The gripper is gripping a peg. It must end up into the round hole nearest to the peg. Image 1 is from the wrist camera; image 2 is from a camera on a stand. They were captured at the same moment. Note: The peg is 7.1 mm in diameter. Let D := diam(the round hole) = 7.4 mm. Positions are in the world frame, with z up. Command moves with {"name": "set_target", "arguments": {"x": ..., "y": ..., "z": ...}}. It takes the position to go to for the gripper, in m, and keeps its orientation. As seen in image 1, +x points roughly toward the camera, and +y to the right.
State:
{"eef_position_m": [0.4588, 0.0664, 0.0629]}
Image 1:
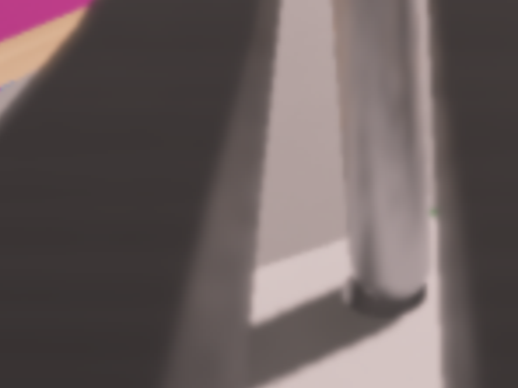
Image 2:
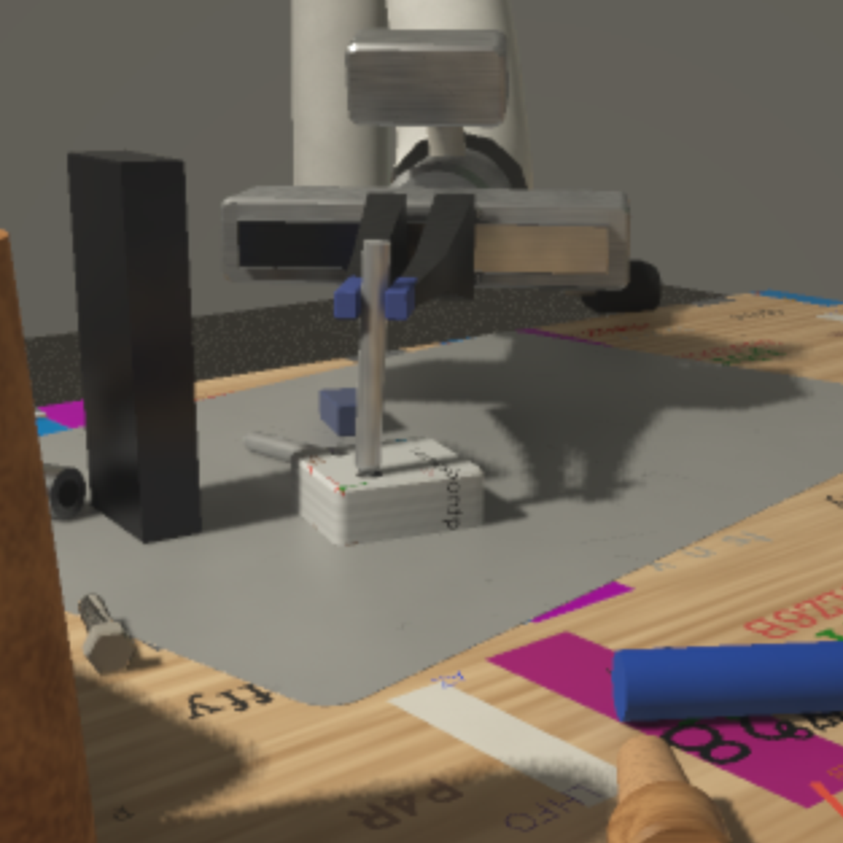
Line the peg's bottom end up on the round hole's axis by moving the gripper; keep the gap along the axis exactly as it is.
{"name": "set_target", "arguments": {"x": 0.4583, "y": 0.0657, "z": 0.0629}}
